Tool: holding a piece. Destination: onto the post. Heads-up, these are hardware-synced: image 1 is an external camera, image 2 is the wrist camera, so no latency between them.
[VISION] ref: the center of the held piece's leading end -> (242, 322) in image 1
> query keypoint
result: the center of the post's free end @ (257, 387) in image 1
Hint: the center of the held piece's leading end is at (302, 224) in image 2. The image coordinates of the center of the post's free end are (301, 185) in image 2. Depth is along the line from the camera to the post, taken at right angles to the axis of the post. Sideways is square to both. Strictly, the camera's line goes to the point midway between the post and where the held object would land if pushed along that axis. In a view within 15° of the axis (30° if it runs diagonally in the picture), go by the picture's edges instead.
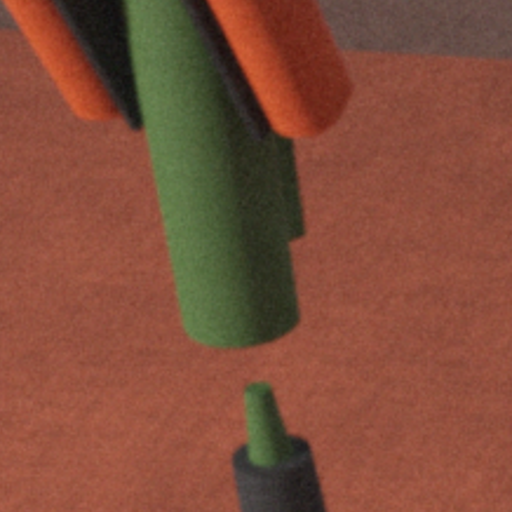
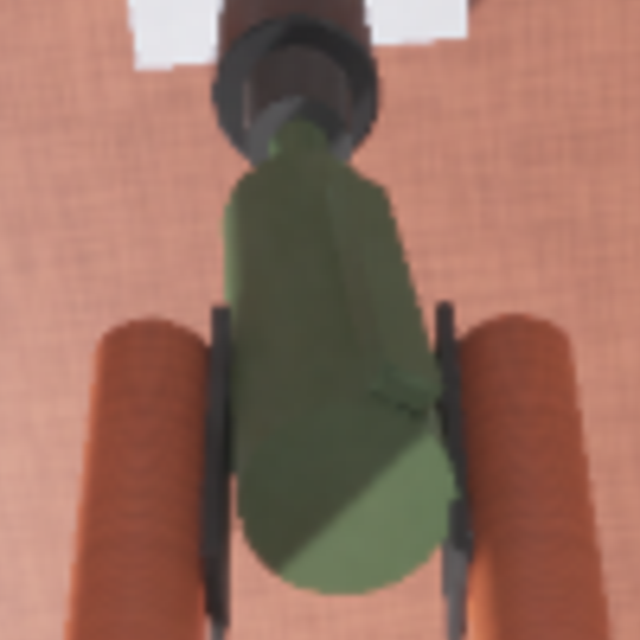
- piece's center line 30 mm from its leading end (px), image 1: (203, 91)
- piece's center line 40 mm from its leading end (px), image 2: (338, 452)
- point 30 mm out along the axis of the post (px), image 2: (308, 327)
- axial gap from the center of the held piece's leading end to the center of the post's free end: 9.4 mm
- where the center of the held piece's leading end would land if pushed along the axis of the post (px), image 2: (300, 185)
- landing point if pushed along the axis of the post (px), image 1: (256, 387)
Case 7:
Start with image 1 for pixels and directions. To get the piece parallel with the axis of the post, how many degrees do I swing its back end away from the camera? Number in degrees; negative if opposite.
1
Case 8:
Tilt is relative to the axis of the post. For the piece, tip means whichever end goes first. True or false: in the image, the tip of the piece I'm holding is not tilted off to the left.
False
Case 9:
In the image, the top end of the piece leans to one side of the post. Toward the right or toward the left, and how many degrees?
Toward the right, 2°
